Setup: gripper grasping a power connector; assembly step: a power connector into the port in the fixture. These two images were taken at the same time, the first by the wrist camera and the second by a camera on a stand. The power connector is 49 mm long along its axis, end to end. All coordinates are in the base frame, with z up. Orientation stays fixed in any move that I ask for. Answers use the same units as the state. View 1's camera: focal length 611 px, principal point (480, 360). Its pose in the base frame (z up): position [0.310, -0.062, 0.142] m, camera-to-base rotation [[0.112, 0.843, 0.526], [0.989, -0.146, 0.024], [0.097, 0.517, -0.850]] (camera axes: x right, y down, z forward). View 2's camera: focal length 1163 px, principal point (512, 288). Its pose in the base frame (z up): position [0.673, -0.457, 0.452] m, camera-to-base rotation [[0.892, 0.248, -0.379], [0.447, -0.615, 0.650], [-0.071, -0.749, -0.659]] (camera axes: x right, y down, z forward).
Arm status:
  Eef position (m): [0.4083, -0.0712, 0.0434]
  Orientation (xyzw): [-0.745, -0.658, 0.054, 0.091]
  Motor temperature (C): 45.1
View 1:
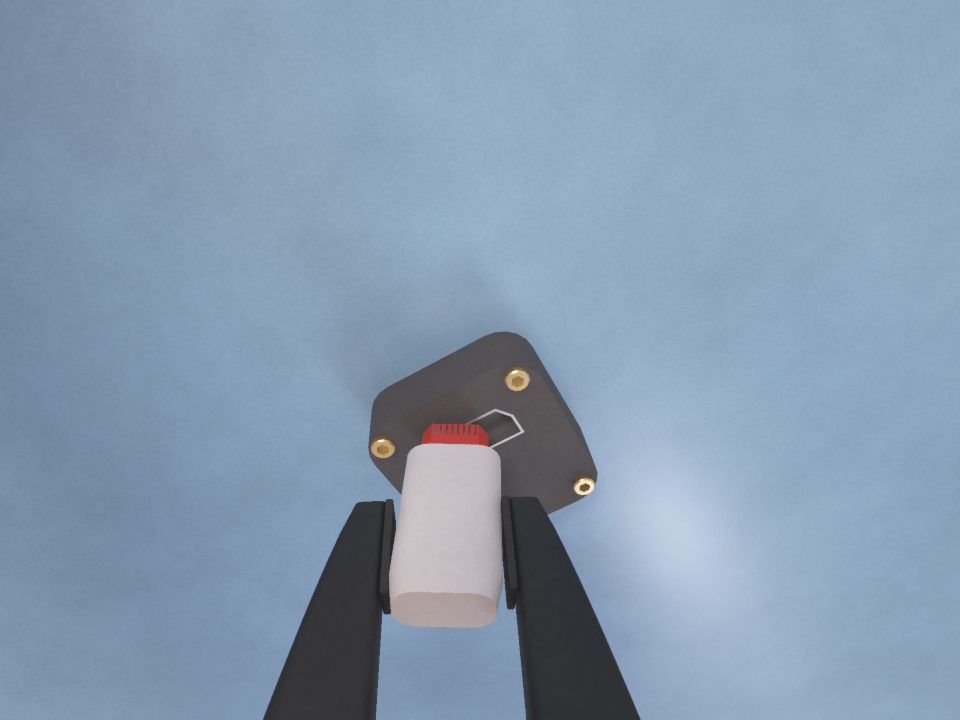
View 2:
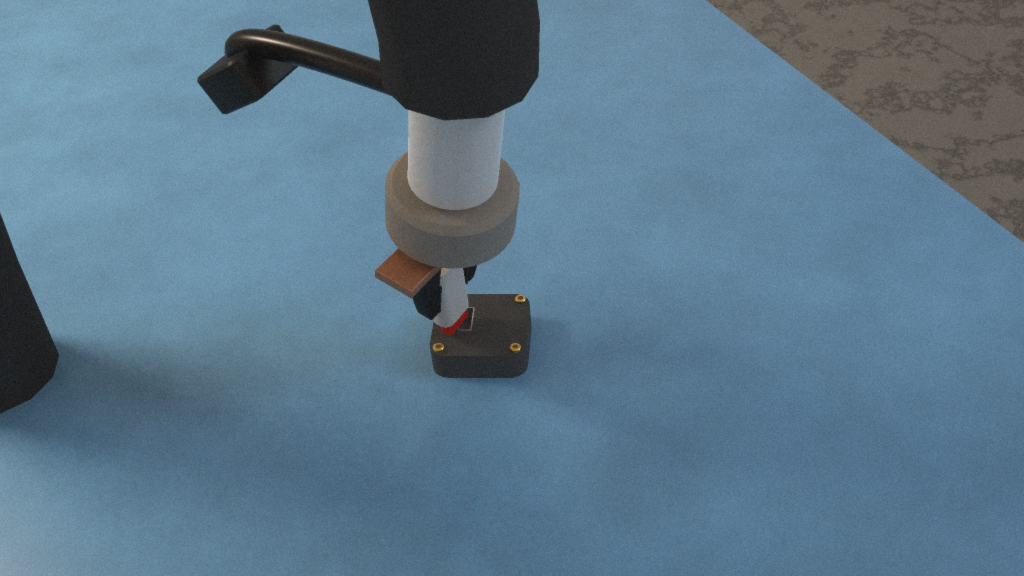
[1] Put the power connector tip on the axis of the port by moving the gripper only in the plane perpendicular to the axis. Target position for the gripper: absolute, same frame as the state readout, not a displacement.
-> [0.4105, -0.0641, 0.0434]
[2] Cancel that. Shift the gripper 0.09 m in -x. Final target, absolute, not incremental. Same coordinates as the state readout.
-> [0.3183, -0.0712, 0.0434]
